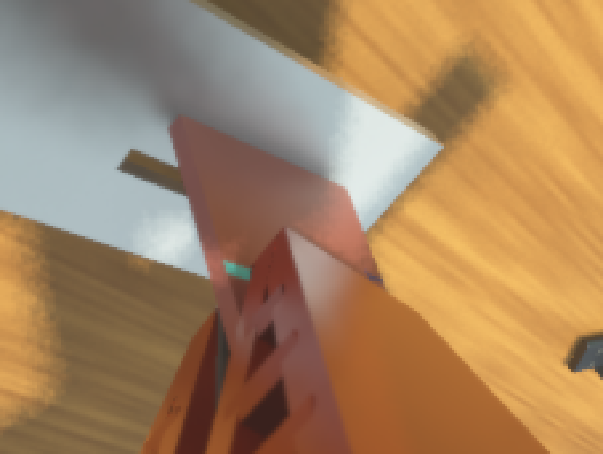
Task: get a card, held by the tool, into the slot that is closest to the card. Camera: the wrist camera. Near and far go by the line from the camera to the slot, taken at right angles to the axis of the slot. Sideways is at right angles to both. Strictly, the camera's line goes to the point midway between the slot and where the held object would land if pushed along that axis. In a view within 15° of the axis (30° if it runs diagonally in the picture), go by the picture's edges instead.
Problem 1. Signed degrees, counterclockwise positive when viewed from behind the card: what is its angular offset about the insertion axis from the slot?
+1.6

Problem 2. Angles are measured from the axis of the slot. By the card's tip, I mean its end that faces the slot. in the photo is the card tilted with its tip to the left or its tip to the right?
right

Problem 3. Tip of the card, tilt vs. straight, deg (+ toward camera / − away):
4.1°

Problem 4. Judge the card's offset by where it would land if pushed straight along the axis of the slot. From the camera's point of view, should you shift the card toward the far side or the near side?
The far side

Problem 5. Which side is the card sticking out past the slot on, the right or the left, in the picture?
right
